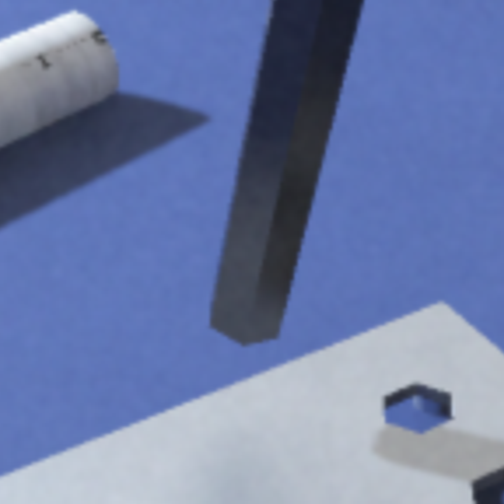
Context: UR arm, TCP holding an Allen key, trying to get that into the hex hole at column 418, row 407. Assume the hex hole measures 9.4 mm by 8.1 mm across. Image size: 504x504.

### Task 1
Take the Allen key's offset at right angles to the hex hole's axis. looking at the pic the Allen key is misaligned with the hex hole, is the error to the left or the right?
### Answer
to the left

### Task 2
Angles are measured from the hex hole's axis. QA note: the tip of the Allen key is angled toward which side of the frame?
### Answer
Left

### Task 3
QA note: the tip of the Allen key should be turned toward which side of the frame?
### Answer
Right

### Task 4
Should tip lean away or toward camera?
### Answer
toward

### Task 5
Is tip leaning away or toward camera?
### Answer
away
